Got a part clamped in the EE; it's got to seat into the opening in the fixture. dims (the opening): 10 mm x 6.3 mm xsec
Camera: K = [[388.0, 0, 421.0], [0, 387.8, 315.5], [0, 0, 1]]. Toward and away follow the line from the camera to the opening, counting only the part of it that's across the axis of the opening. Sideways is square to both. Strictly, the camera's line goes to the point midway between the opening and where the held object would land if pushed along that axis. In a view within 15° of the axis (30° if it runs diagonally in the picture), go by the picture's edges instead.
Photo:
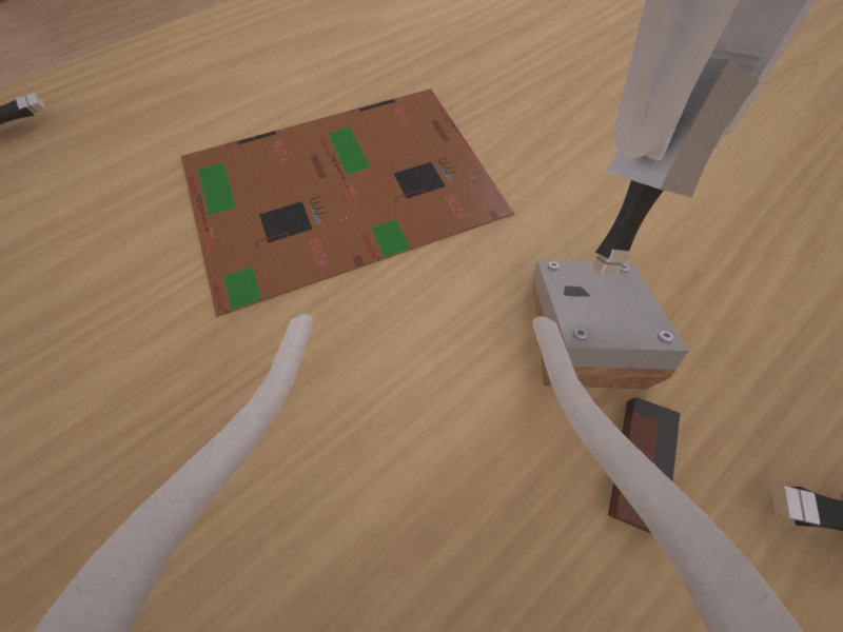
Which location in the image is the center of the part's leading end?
x=602, y=271
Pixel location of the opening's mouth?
x=575, y=291
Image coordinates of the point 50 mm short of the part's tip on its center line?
x=689, y=104
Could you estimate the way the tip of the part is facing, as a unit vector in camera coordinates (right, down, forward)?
[-0.25, 0.85, 0.46]
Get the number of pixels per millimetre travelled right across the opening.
2.8
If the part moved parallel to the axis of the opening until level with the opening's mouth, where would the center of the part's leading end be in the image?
x=586, y=311
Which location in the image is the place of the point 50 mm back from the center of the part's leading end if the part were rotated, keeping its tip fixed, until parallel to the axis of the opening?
x=671, y=103
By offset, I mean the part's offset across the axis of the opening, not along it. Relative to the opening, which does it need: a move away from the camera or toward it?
away
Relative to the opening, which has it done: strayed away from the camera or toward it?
toward
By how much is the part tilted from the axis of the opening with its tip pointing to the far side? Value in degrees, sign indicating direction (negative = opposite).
-18
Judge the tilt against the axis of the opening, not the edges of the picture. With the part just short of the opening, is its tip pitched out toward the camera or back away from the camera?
Out toward the camera
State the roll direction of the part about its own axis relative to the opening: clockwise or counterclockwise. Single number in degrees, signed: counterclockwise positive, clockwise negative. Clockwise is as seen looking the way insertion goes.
29
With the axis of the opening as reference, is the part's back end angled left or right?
right
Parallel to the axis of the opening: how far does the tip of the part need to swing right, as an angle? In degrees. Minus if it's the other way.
5
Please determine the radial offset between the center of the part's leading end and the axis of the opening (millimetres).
12 mm
